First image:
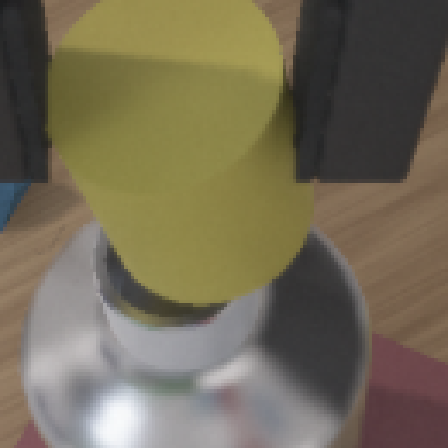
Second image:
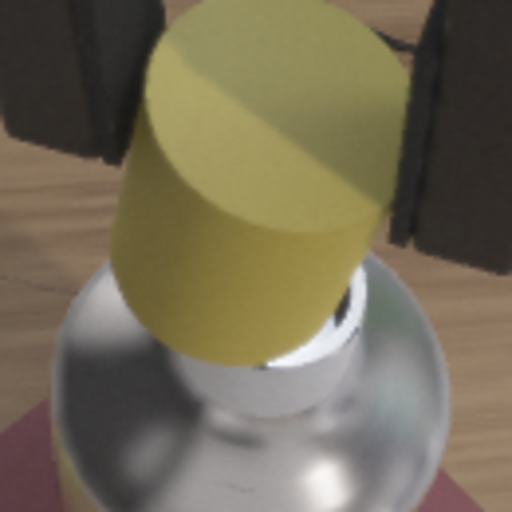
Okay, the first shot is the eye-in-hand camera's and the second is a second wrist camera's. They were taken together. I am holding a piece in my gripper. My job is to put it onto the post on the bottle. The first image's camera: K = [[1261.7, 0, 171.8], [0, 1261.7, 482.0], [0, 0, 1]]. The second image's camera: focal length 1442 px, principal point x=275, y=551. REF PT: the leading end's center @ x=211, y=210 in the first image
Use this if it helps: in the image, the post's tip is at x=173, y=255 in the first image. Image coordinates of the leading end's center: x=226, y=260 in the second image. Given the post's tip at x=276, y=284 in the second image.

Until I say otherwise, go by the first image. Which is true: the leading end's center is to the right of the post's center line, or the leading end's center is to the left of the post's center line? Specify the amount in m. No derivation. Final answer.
0.0057 m right
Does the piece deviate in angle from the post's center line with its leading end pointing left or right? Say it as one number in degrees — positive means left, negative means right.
-7
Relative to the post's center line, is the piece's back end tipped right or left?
left
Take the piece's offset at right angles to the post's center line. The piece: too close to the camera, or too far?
Too far
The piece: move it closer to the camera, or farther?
Closer
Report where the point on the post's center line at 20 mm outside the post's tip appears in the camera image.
x=154, y=170
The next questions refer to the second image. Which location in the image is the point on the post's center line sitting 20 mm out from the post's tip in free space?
x=298, y=182
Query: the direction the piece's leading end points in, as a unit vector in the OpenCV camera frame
[-0.23, 0.31, 0.92]
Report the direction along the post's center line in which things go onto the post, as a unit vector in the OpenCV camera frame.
[-0.11, 0.33, 0.94]
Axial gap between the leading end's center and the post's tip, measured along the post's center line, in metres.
0.0060 m
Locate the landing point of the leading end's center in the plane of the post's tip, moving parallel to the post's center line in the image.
x=222, y=288
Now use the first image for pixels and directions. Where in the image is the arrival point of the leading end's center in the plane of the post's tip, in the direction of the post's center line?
x=215, y=234
